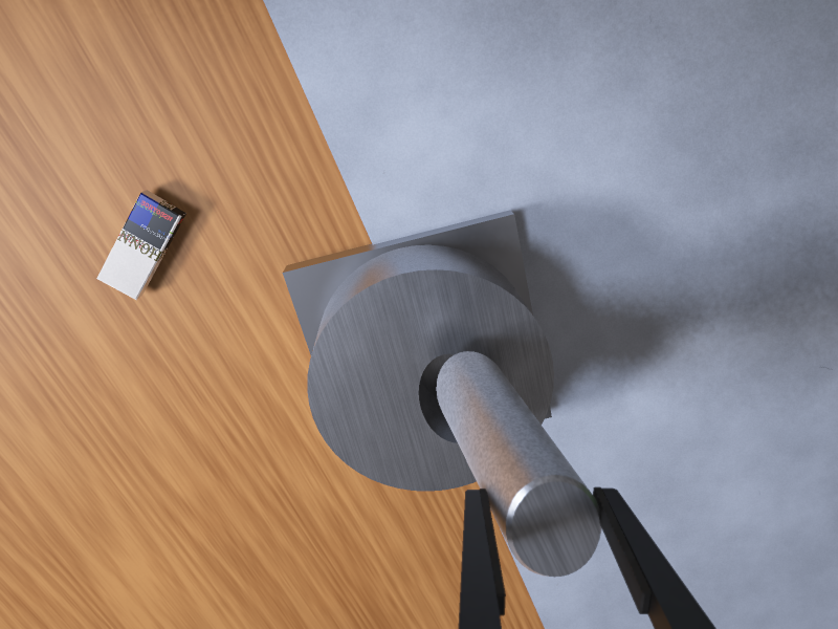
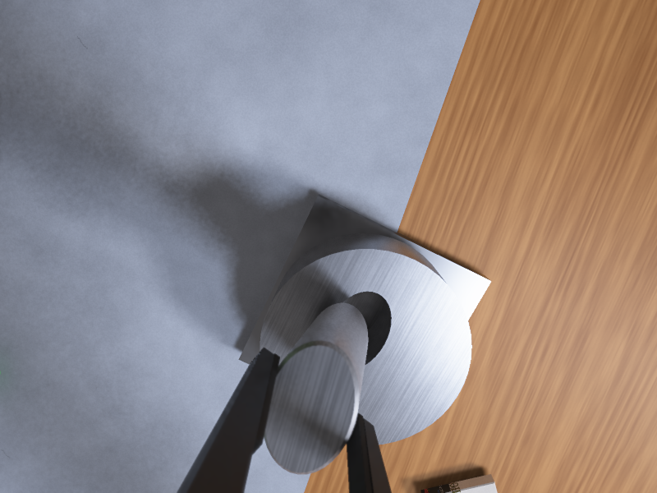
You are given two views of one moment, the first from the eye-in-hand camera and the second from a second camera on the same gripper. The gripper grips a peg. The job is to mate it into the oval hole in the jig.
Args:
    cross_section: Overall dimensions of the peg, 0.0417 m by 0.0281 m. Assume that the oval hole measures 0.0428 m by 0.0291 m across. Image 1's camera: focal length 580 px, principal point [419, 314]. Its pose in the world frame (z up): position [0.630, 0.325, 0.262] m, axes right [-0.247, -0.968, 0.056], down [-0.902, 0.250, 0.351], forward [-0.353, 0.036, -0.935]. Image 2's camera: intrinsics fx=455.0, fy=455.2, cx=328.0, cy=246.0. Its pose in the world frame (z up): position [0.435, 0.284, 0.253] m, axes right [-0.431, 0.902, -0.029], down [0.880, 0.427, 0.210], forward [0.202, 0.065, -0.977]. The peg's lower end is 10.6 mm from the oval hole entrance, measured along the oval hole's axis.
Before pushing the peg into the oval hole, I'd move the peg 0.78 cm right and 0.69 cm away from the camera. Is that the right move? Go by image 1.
No. That move goes the wrong way. Swing the peg's back end 9° left and 7° towards the camera, pivoting on its tip. Turn it 11° clockwise, as seen from its back end. Shift the peg 0.78 cm left and 0.69 cm away from the camera. Then slide it straight in.
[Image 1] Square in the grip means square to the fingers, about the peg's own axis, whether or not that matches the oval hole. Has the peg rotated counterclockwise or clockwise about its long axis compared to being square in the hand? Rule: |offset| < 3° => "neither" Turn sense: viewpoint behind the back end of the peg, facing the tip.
counterclockwise
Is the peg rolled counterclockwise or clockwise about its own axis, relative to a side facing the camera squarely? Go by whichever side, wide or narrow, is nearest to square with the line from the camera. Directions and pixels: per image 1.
clockwise
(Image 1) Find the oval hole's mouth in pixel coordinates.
[454, 399]
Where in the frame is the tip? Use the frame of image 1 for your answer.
[472, 393]
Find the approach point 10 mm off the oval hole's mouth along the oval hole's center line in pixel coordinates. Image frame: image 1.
[457, 412]
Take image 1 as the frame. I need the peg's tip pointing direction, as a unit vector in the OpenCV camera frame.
[-0.24, -0.41, 0.88]
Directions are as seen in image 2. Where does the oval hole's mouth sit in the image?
[357, 331]
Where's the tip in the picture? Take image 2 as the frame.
[336, 346]
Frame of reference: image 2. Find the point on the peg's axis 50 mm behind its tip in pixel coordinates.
[320, 382]
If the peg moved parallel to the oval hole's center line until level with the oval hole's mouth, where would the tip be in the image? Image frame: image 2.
[336, 337]
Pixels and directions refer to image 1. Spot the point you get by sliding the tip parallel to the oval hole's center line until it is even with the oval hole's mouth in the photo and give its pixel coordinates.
[469, 381]
